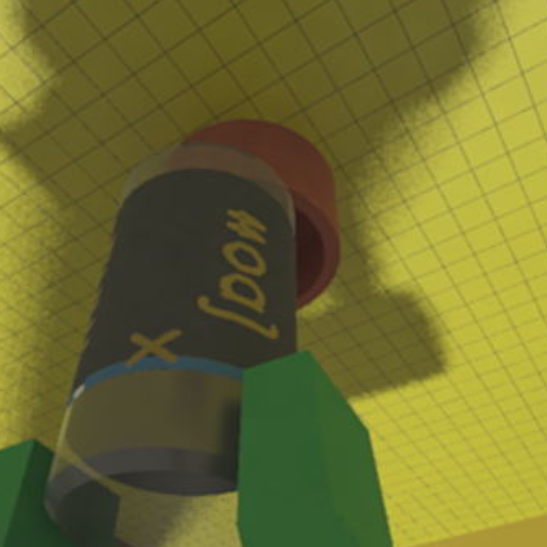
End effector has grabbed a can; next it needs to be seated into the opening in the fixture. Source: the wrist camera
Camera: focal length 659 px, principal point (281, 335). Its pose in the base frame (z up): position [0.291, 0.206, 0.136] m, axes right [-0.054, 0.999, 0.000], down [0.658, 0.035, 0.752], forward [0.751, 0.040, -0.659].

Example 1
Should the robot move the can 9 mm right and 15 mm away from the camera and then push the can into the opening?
Yes. It's already straight, so go ahead.
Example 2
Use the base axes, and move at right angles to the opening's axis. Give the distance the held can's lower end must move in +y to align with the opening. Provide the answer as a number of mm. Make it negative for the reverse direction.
8
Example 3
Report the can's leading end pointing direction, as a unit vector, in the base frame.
[0.00, 0.00, -1.00]
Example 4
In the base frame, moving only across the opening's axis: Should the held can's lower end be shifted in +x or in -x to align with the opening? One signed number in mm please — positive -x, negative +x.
-15
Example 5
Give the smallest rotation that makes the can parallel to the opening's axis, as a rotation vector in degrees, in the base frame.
[0, 0, 0]
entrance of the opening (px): (245, 257)
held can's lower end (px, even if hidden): (209, 211)
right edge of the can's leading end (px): (283, 218)
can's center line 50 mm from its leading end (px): (186, 408)
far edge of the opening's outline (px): (239, 311)
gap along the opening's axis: 3 mm
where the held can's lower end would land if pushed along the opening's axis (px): (210, 201)
